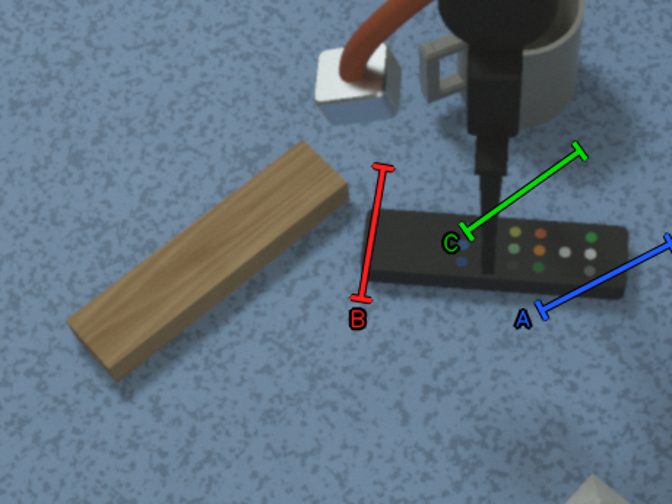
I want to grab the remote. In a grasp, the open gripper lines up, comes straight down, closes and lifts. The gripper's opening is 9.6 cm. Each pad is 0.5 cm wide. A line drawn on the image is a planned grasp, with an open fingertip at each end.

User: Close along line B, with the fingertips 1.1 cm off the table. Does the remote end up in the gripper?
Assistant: Yes
